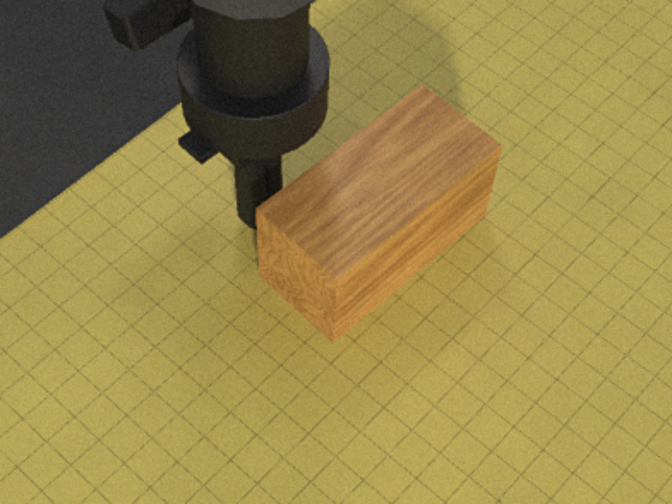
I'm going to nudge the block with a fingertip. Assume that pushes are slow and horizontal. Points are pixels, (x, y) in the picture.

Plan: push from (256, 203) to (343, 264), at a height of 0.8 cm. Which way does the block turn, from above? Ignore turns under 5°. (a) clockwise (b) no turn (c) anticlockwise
c
